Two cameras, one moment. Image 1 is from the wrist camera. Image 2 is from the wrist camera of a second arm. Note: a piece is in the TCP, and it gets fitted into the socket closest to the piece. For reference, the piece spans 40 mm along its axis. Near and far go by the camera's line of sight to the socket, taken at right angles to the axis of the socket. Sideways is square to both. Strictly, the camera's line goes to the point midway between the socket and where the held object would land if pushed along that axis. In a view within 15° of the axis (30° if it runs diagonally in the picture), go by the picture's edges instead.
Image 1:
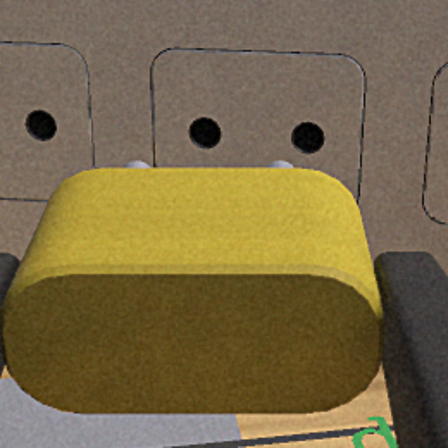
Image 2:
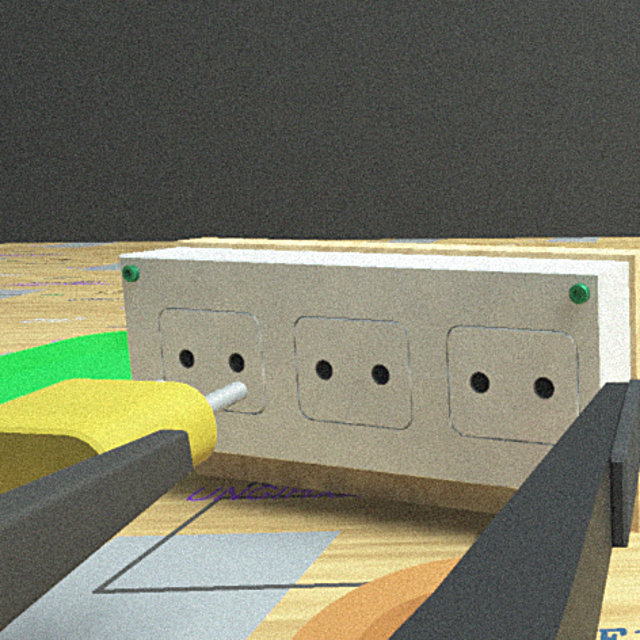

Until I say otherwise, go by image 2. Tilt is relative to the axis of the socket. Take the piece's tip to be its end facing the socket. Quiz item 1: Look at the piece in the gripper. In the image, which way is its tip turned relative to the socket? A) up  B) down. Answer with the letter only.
A
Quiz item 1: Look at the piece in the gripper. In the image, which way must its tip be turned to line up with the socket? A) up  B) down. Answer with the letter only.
B
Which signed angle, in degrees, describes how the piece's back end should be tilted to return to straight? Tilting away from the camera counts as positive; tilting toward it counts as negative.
+6°
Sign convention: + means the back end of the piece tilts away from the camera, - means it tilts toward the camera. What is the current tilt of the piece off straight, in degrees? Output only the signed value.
-6
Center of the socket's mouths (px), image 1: [256, 135]
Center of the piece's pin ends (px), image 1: [208, 174]
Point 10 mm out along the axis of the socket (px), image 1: [248, 153]
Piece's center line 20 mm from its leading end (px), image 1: [201, 246]
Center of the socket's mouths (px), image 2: [351, 372]
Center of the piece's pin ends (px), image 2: [201, 388]
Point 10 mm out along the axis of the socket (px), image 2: [325, 382]
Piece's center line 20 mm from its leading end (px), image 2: [121, 426]
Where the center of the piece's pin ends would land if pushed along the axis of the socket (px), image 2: [348, 340]
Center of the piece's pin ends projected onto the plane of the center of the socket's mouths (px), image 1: [254, 85]
